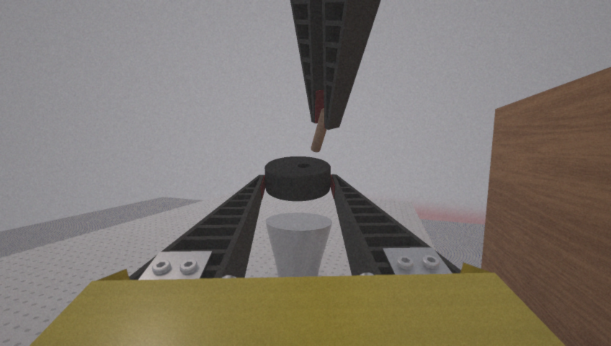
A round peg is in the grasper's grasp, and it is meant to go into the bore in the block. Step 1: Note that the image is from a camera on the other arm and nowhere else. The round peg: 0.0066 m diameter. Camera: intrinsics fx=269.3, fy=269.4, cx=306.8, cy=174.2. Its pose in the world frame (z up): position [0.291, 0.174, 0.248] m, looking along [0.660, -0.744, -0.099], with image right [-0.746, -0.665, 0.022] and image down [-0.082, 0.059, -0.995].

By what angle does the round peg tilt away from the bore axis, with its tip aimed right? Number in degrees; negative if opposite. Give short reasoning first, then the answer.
Tip at (315, 149)
20 mm back along its center line: (322, 124)
If it were straight, that would be at (316, 118)
The difference has a component of 6.3 px right
At about 1.6 px/mm, that's 6.3 / 1.6 = 3.9 mm
Its rear end leans asin(3.9 / 20) = 11° that way, so its tip points left
Final answer: -11
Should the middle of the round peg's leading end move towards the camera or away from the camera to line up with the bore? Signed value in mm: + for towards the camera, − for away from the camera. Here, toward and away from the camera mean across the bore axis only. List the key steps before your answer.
Tip at (315, 149), bore at (303, 165)
Gap along the axis ≈ 9.9 mm
Pushed straight in, it lands at (315, 163)
Its miss has a component of 2.6 px away from the camera
Scale that way ≈ 0.46 px/mm
Offset = 2.6 / 0.46 = 5.7 mm
Final answer: 5.7
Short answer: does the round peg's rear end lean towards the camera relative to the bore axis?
yes
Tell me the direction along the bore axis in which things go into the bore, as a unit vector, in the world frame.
[0.16, -0.20, -0.97]
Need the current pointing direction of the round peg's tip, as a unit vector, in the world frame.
[0.56, -0.36, -0.74]
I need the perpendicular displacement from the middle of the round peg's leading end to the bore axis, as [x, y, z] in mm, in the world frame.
[2.2, 9.1, -1.5]
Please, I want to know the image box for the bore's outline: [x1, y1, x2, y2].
[297, 163, 310, 167]
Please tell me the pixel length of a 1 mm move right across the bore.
1.5
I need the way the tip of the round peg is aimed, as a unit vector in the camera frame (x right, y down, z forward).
[-0.20, 0.67, 0.71]
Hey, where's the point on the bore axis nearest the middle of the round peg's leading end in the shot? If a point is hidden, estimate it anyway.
(303, 151)
